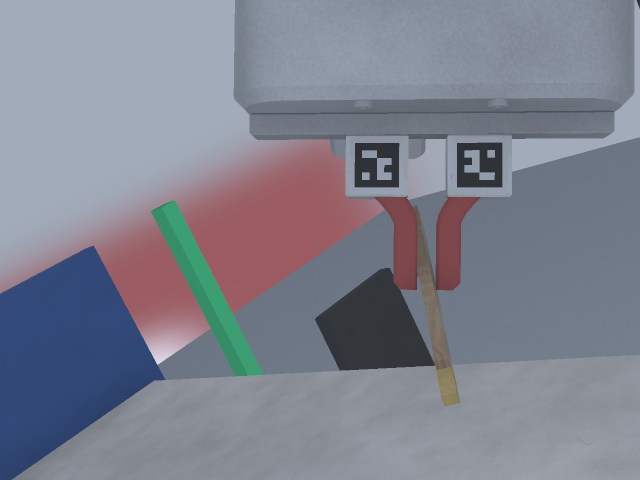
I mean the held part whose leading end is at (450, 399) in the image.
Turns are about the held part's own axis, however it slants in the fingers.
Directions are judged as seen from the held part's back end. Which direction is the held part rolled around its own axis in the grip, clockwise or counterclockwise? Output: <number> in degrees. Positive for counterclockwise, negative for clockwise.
-15

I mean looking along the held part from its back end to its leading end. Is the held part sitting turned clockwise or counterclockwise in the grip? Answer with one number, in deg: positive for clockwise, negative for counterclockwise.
15

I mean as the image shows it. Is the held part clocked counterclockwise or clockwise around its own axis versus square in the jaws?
counterclockwise
